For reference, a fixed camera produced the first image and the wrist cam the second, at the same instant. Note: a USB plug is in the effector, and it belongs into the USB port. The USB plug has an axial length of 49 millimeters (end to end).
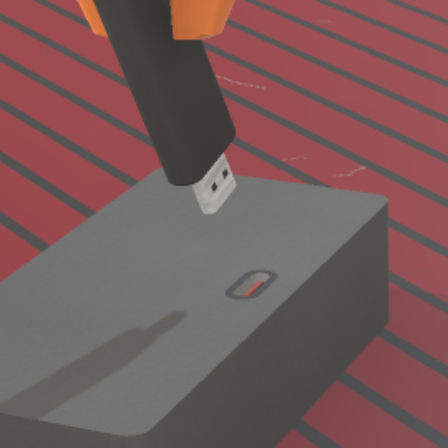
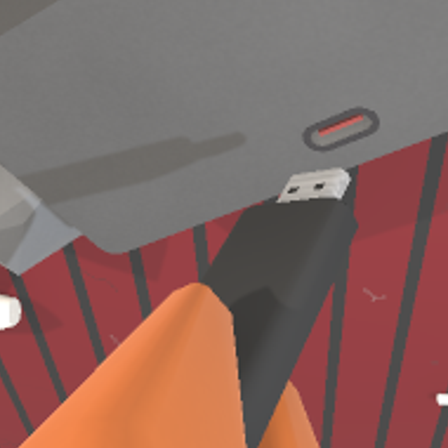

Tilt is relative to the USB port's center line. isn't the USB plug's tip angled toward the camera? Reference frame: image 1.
no
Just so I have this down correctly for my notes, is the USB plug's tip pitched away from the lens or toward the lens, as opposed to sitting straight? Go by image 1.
Away
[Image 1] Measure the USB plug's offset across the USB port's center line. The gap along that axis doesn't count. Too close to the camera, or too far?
Too far.
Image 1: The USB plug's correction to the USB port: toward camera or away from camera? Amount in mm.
Toward camera, 2.2 mm.
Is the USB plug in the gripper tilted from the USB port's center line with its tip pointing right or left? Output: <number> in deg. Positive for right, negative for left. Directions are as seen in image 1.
16
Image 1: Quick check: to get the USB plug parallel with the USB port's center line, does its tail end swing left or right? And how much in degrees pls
Right, 16°
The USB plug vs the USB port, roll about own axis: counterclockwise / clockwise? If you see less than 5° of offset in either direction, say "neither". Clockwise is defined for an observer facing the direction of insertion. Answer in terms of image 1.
neither
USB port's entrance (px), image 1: (251, 284)
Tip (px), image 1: (220, 199)
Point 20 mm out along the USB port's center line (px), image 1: (245, 157)
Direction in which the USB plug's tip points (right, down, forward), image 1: [0.27, 0.75, 0.61]
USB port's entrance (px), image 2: (340, 130)
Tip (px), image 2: (320, 178)
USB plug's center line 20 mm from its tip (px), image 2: (254, 302)
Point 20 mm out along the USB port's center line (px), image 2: (336, 246)
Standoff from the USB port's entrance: 12.8 mm
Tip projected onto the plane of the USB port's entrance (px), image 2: (324, 107)
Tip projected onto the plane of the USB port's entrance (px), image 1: (224, 279)
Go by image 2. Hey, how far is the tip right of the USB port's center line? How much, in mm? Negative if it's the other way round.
-2.3
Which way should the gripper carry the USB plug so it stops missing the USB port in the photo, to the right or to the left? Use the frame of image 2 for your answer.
It should carry it to the right.
